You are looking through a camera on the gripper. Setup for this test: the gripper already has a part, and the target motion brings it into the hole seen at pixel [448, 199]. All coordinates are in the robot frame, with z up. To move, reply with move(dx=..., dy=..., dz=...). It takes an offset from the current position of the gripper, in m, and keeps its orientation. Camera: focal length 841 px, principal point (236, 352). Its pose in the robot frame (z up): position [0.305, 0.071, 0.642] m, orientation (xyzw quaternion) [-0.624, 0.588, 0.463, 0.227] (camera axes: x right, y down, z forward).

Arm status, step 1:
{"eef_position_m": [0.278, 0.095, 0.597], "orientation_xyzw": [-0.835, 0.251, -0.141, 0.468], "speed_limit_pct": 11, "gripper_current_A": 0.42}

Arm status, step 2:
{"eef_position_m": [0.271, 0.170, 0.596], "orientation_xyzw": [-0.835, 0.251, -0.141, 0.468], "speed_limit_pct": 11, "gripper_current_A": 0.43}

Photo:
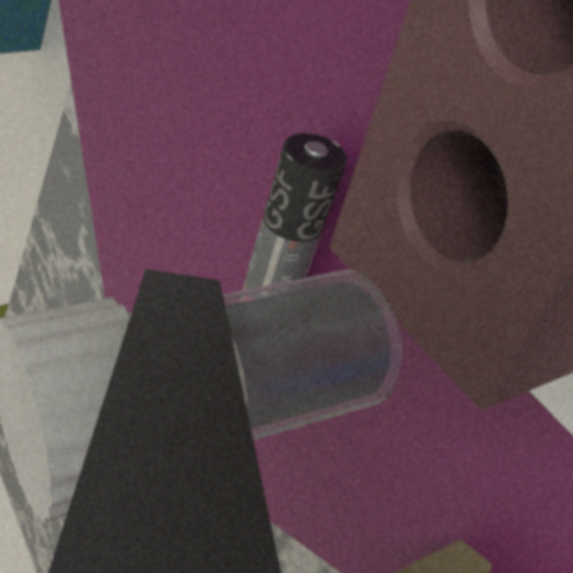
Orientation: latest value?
[-0.835, 0.251, -0.141, 0.468]
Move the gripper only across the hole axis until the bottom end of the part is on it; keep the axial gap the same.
move(dx=0.016, dy=0.004, dz=0.000)
